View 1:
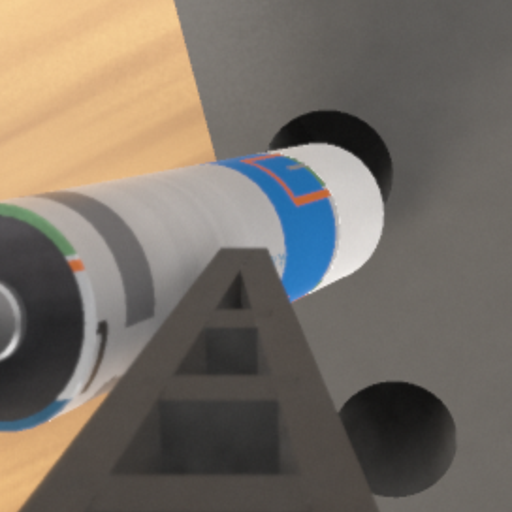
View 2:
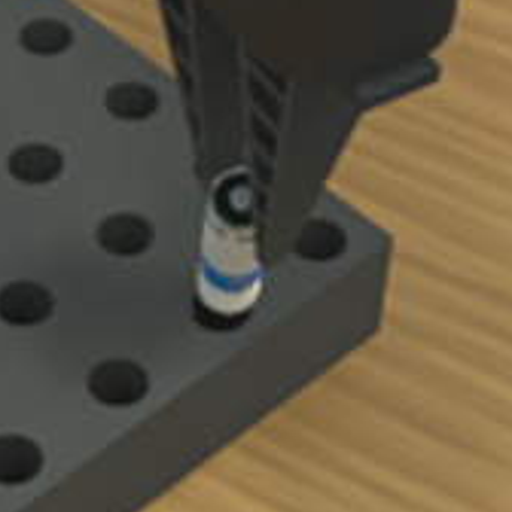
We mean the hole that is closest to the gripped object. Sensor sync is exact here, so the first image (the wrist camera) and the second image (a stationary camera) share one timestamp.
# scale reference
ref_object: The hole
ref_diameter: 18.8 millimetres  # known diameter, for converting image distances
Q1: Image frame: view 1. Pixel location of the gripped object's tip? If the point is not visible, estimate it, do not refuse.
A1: [320, 211]
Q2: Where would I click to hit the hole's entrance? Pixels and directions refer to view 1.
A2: [327, 173]
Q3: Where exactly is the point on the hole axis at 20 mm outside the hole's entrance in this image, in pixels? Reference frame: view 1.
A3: [314, 219]
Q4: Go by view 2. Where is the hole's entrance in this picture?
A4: [220, 309]
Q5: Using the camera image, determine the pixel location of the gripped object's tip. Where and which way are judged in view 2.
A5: [228, 283]
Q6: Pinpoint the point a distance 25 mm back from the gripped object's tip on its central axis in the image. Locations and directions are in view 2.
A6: [233, 253]
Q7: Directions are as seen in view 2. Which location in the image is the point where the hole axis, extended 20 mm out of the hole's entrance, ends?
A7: [223, 264]
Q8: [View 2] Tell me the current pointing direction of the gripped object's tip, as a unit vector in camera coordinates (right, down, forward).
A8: [0.01, 0.29, 0.96]
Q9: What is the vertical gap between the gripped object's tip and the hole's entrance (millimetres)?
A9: 10.5
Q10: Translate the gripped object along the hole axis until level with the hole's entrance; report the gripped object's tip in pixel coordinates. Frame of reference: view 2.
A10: [226, 306]
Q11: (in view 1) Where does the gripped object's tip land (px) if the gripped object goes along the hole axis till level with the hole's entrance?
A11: [327, 188]
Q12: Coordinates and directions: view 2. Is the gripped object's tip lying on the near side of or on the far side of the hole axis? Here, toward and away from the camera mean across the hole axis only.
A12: far side
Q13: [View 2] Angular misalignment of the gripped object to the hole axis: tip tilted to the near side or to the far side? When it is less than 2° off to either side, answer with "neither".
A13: far side
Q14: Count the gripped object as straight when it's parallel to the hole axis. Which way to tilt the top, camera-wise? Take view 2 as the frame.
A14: Away from the camera.
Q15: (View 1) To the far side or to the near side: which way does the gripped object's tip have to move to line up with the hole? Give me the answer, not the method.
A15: near side
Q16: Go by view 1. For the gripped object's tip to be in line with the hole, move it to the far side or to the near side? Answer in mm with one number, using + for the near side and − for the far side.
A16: 2.1
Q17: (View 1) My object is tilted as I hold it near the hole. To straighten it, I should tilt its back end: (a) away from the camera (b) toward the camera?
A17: a
